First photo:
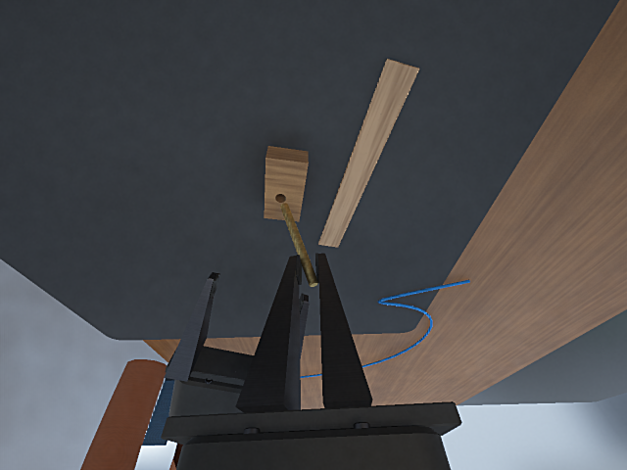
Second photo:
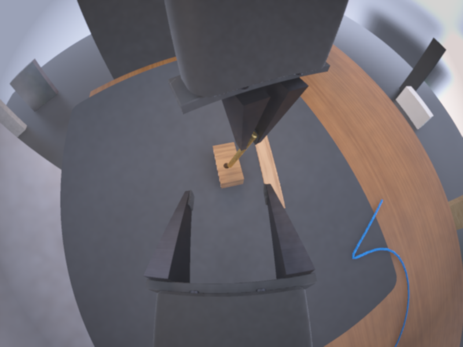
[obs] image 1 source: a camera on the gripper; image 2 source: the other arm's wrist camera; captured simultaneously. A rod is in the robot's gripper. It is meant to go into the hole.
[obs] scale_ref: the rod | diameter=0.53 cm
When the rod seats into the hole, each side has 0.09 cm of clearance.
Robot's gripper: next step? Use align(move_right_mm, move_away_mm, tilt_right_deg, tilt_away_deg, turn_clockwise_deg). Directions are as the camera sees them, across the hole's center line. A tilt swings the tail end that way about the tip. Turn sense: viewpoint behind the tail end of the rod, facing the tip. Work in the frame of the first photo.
align(-2.6, -2.5, -19, -4, 0)
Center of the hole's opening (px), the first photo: x=280, y=198
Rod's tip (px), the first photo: x=284, y=205
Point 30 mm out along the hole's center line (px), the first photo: x=277, y=229
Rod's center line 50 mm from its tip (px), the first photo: x=307, y=267
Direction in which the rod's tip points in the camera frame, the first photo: [-0.33, -0.75, 0.58]
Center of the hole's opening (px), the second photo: x=226, y=165
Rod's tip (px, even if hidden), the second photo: x=229, y=165
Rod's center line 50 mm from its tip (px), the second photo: x=249, y=141
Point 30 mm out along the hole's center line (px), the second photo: x=226, y=151
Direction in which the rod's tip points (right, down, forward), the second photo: [-0.33, 0.37, 0.87]
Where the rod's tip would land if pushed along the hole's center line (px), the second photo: x=229, y=167
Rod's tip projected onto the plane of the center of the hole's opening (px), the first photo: x=284, y=201
